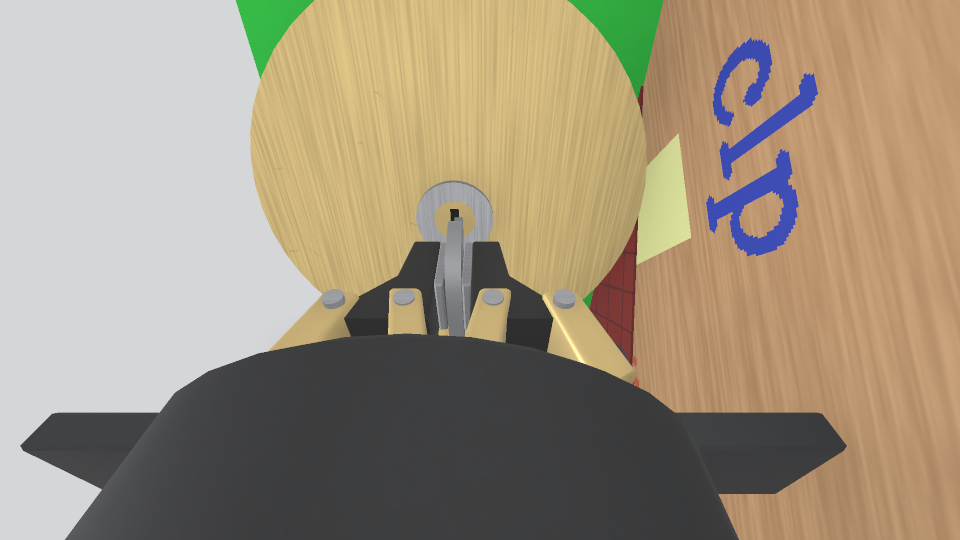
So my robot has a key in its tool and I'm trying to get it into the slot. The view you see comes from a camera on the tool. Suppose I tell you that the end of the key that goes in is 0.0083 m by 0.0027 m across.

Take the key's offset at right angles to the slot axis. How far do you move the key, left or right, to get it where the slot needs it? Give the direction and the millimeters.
1.7 mm left
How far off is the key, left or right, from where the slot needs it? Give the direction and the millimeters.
1.7 mm right
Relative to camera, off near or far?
Far
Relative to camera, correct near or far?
Near
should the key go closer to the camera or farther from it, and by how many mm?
closer to the camera, 1.2 mm
